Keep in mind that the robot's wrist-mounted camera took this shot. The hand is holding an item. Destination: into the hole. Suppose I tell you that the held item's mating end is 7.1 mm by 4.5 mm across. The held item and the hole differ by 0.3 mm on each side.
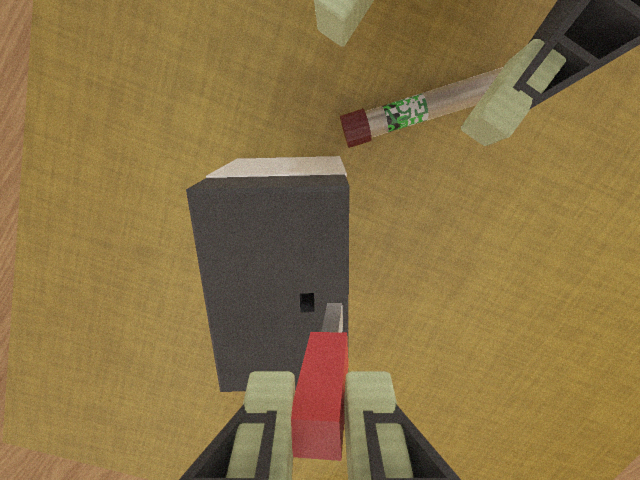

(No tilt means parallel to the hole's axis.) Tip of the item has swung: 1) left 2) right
2

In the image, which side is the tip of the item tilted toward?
Right

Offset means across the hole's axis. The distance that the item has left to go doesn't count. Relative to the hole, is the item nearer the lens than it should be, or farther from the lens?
Nearer

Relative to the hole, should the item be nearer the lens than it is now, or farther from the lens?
Farther

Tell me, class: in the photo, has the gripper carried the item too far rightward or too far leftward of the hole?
It has carried it too far rightward.

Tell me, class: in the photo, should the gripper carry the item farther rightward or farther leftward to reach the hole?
It should carry it farther leftward.
